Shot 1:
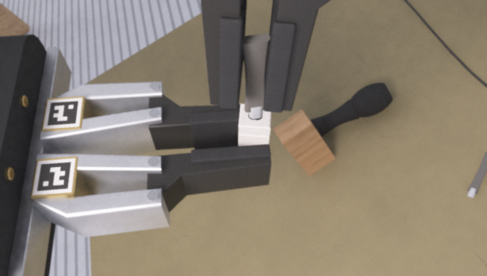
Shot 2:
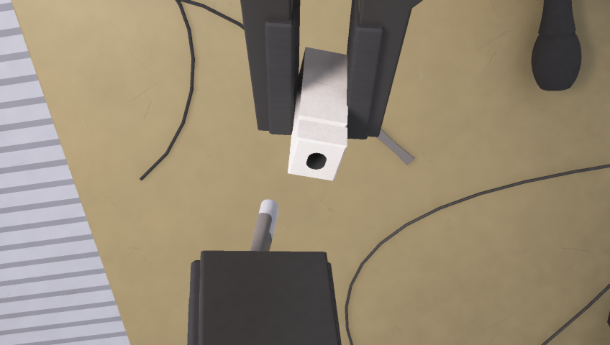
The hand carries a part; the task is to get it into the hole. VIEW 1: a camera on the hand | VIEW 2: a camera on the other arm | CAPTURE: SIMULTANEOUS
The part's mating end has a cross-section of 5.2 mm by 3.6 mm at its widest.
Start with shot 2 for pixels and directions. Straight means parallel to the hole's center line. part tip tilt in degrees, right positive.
5
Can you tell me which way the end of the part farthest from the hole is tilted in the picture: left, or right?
Left
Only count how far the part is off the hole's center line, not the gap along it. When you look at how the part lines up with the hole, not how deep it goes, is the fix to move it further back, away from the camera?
Yes
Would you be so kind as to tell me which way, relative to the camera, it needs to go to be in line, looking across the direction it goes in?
Away from the camera
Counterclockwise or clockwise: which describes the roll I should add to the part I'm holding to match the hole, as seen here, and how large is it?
Clockwise, 12°.
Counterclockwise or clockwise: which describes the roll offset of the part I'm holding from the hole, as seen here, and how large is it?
Counterclockwise, 12°.
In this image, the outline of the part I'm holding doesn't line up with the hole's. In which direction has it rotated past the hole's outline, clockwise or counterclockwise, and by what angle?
Counterclockwise, 12°.
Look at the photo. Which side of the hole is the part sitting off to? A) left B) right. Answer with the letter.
A
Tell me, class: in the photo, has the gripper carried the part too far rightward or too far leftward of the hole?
It has carried it too far leftward.
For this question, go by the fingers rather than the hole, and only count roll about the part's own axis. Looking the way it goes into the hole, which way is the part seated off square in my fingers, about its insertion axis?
Counterclockwise
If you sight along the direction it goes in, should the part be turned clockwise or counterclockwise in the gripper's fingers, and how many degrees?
Clockwise, 13 degrees
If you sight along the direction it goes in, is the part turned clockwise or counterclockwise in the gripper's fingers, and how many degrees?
Counterclockwise, 13 degrees
